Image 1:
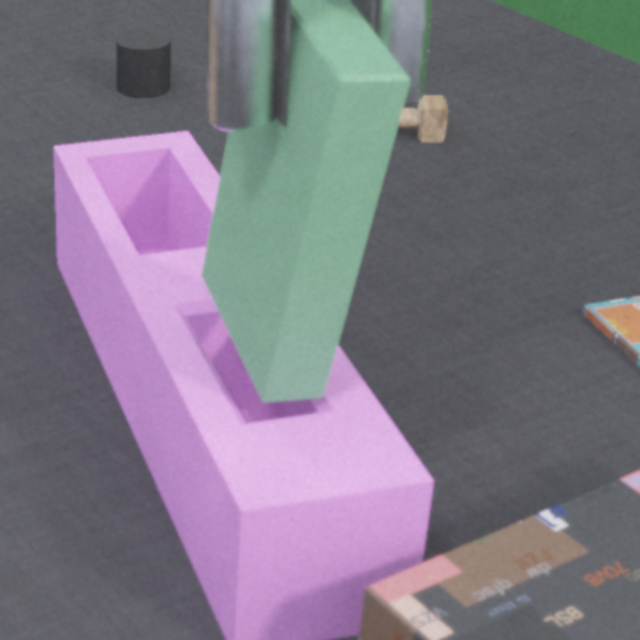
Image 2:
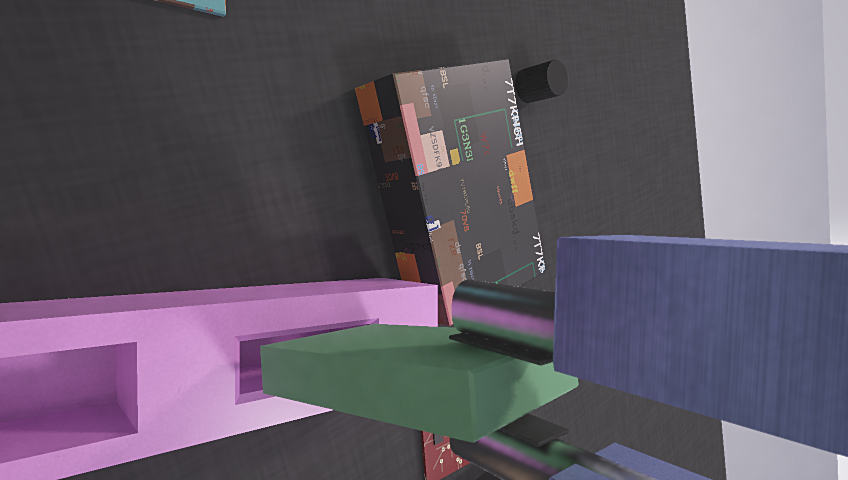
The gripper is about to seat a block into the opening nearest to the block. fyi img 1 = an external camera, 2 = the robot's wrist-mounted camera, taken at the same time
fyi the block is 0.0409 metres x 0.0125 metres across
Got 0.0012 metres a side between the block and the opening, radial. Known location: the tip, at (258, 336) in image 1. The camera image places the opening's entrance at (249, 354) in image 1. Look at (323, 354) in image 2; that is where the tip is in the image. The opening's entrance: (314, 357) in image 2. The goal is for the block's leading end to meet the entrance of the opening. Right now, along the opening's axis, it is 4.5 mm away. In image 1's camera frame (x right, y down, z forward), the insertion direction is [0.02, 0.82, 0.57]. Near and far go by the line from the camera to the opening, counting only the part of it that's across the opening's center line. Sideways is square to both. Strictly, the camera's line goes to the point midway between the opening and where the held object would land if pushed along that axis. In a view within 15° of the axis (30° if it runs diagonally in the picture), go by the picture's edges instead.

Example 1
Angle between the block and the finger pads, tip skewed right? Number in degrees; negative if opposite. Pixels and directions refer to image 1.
-7
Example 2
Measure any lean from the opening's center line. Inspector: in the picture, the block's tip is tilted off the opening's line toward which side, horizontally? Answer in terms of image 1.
Left
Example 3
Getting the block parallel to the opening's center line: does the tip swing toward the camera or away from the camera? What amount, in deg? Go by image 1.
Toward, 6 degrees
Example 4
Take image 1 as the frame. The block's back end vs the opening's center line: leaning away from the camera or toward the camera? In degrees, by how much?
Toward, 6 degrees
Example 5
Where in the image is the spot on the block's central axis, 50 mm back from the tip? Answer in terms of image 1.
(309, 118)
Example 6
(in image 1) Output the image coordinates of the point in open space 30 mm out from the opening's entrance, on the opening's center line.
(256, 221)
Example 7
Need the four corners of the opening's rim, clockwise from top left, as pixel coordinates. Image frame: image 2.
(241, 342), (374, 324), (373, 369), (242, 396)
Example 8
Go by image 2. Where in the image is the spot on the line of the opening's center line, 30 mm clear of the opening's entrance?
(370, 380)
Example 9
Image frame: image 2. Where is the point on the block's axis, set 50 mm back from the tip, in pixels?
(457, 371)
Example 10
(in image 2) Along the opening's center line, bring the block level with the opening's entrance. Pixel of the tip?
(316, 351)
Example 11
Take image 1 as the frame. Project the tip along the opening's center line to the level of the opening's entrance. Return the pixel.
(257, 355)
